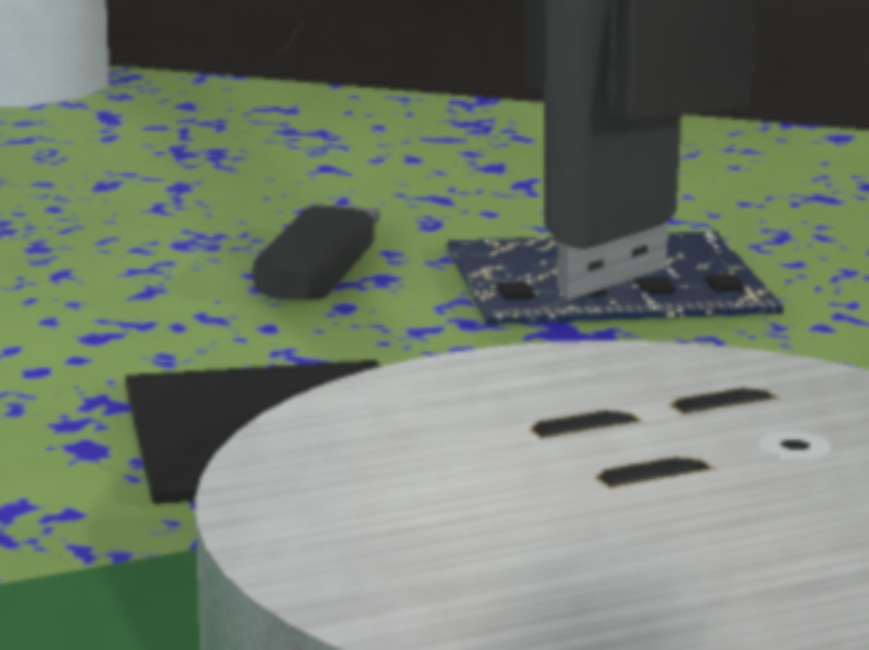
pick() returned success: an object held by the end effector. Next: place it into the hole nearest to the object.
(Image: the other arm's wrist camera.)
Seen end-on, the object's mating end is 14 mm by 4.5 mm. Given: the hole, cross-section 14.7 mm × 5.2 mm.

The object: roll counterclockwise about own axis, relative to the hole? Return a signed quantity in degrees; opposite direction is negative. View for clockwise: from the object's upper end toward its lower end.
0

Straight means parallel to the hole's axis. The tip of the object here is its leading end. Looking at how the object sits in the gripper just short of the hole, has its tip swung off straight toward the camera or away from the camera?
Its tip has swung 20° away from the camera.

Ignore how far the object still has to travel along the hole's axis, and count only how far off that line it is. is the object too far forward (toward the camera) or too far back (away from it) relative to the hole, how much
too far forward, 3 mm

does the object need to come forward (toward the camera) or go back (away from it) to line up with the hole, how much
back, 3 mm
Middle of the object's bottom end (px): (608, 275)
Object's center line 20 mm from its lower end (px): (612, 144)
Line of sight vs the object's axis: 52°
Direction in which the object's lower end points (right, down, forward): [0.05, 0.75, 0.66]
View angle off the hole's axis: 69°
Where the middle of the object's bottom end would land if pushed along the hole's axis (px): (601, 430)
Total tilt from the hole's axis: 20°
